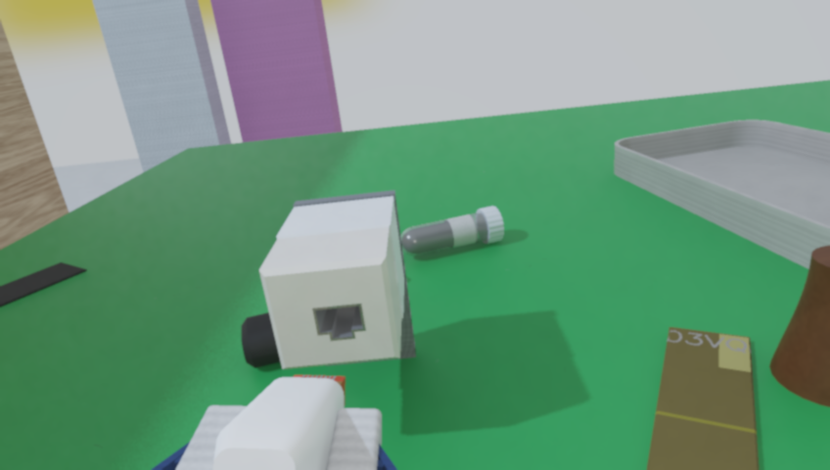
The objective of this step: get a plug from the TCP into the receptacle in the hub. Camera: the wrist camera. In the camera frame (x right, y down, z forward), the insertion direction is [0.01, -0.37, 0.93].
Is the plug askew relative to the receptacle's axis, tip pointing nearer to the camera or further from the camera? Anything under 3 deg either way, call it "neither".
further

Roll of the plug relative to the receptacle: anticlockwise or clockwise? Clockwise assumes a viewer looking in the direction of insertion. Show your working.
Across its tip, its midline runs from [294, 388] to [345, 390]
Matched to the receptacle, that would run from [295, 392] to [345, 387]
So it's rolled about 8° clockwise
Answer: clockwise

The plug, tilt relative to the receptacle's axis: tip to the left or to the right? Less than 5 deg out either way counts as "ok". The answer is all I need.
right

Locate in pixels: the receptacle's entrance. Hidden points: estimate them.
[339, 319]

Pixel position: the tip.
[320, 389]

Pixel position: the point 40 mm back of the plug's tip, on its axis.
[271, 458]

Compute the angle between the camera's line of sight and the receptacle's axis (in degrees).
31 deg

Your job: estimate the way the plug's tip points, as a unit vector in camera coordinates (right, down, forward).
[0.03, 0.00, 1.00]

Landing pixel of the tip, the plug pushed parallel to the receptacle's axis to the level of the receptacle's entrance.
[336, 320]
